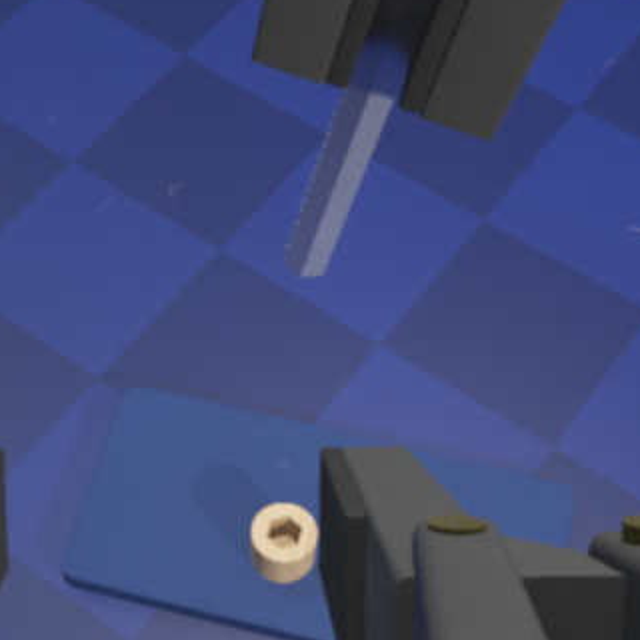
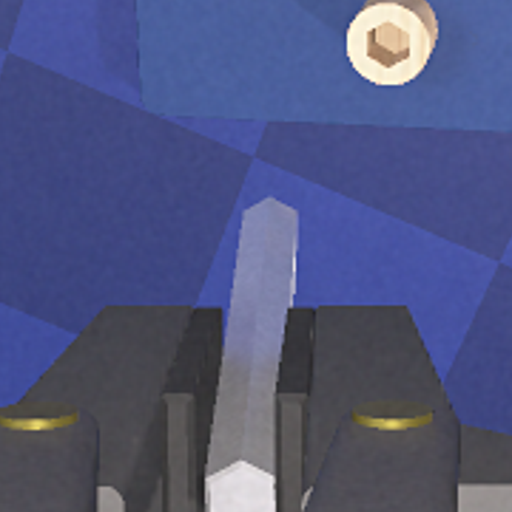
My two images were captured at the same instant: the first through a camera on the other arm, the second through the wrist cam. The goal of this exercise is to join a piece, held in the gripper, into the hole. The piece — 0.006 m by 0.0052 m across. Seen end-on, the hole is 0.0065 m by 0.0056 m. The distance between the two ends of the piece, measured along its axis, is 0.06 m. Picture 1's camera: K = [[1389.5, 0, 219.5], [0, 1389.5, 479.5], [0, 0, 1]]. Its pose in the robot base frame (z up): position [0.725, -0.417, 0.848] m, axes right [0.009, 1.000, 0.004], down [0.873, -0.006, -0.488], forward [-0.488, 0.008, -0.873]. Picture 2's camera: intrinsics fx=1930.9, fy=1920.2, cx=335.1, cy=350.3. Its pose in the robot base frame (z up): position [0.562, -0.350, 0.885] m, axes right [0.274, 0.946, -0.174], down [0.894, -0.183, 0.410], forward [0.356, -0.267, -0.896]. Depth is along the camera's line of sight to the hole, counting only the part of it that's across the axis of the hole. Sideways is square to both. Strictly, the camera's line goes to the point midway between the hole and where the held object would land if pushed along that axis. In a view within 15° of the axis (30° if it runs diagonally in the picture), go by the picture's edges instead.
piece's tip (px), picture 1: x=304, y=261
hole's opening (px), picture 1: x=284, y=532
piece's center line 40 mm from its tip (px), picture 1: x=397, y=18
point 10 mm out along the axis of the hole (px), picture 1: x=287, y=504
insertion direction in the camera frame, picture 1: [0.00, 0.49, 0.87]
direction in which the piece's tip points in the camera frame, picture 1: [-0.18, 0.47, 0.87]
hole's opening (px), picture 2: x=387, y=44
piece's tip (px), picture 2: x=270, y=224
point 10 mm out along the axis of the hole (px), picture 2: x=376, y=65
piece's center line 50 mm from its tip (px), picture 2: x=248, y=442
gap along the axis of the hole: 71.3 mm
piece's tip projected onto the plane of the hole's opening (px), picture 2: x=381, y=35
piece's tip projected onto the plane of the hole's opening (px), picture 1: x=280, y=524

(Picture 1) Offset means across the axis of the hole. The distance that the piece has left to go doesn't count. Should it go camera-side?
Yes.

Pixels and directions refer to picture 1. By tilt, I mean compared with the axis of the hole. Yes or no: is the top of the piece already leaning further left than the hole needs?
no

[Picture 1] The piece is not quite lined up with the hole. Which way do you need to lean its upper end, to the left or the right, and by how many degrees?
To the left, 10.0°
